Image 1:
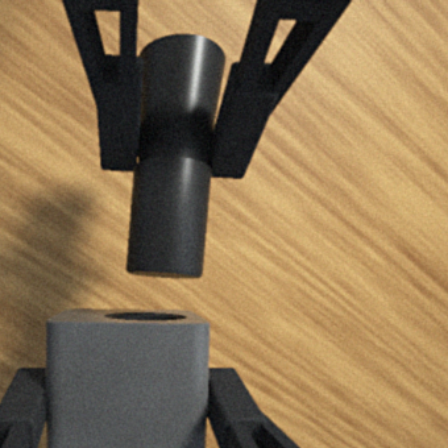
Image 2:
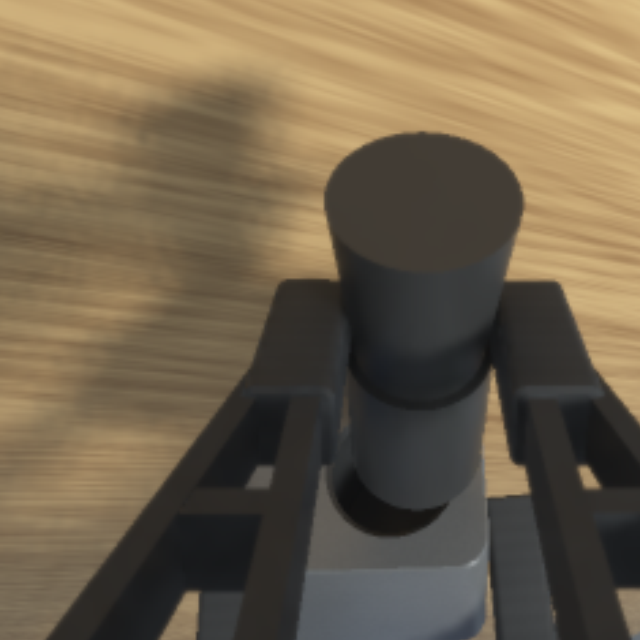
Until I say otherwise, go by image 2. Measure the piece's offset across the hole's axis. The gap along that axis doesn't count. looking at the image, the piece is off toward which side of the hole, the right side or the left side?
the right side
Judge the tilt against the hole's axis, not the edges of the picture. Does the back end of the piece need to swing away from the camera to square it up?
No
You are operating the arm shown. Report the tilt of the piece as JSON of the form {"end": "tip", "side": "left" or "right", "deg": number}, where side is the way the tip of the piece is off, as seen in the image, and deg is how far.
{"end": "tip", "side": "left", "deg": 4}
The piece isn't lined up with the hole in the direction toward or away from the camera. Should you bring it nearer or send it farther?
Farther
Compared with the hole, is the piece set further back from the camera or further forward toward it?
Further forward
